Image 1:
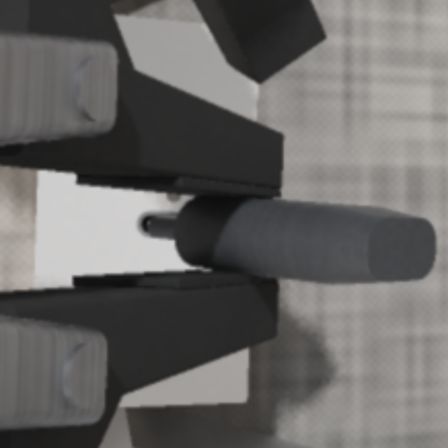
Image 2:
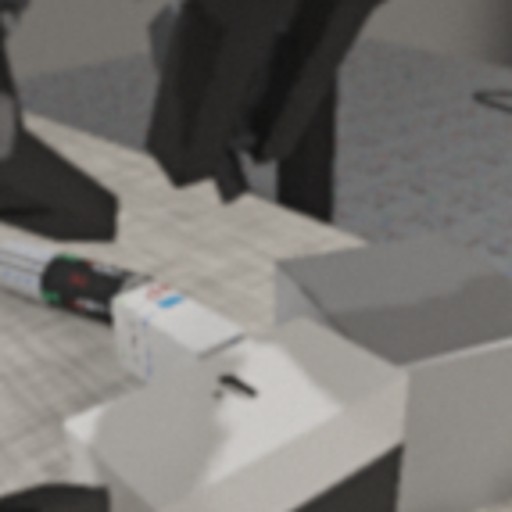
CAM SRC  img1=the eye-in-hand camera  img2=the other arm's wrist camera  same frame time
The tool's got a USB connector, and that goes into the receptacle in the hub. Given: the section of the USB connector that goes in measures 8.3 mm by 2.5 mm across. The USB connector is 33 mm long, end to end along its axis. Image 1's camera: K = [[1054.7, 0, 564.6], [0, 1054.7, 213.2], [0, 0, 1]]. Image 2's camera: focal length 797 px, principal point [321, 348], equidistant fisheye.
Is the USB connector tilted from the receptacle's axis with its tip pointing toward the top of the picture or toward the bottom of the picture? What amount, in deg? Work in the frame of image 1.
Up, 3 degrees
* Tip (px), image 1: [177, 227]
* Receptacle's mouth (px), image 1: [172, 224]
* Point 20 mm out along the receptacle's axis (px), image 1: [184, 227]
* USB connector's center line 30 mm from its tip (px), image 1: [381, 247]
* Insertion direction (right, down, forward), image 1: [-0.41, -0.01, 0.91]
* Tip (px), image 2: [238, 198]
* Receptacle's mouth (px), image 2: [237, 386]
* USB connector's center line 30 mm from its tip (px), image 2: [177, 29]
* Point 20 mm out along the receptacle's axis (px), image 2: [234, 287]
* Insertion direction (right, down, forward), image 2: [-0.03, 0.85, 0.53]
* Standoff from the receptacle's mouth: 36.5 mm
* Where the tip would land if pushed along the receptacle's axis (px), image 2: [244, 391]
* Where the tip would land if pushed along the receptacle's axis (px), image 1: [157, 222]
